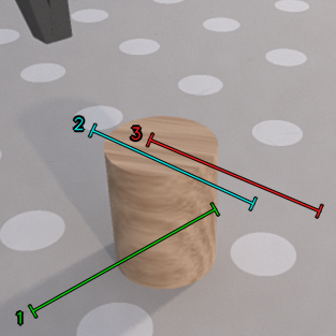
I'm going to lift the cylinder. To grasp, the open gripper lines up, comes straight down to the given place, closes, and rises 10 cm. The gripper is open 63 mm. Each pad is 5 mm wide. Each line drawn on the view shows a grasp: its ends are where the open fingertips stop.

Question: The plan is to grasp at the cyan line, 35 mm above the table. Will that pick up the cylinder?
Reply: Yes.
